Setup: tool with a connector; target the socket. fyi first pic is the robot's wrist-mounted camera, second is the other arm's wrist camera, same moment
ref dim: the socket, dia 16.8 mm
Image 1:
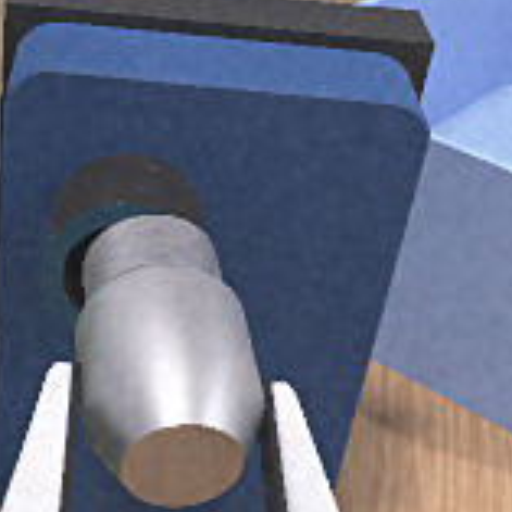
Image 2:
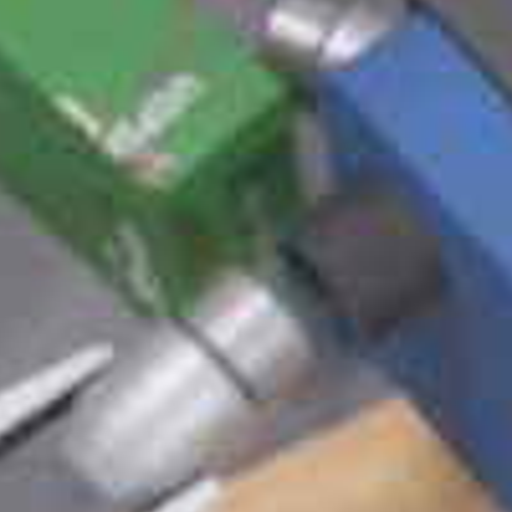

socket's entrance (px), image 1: (125, 278)
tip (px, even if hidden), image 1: (147, 255)
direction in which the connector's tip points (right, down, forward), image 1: [-0.07, -0.65, 0.76]
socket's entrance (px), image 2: (317, 293)
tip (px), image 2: (285, 303)
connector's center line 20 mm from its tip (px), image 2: (175, 406)
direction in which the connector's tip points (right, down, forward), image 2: [0.69, -0.69, 0.22]
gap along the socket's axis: 6.3 mm
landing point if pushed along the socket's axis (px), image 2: (323, 277)
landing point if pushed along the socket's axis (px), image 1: (148, 229)
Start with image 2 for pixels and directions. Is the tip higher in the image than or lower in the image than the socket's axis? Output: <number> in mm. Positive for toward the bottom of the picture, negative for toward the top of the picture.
-1.3
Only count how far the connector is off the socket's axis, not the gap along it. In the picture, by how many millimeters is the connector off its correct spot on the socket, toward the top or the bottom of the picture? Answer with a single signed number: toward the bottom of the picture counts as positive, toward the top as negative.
-1.3 mm
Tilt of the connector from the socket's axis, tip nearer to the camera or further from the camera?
nearer
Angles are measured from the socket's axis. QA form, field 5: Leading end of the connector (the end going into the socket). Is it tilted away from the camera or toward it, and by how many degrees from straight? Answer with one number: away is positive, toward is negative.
-2°
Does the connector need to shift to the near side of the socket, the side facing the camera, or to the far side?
far
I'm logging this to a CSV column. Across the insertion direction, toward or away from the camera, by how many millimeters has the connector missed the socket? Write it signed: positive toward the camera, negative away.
8.1
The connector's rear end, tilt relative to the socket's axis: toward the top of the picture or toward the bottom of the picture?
down
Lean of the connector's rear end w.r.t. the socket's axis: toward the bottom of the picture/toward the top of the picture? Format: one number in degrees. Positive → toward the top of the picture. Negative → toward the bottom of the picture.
-9
